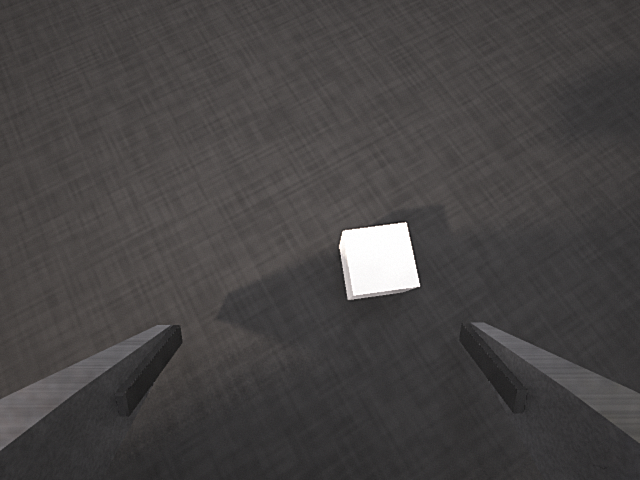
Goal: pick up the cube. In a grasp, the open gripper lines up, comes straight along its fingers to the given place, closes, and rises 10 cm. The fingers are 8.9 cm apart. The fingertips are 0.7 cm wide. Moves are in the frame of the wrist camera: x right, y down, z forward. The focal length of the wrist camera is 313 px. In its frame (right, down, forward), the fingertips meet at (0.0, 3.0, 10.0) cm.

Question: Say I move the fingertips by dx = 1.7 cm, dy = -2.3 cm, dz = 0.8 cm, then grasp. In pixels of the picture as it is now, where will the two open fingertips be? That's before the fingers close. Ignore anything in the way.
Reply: (242, 260) and (498, 258)

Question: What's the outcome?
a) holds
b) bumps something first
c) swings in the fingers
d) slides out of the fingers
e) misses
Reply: a
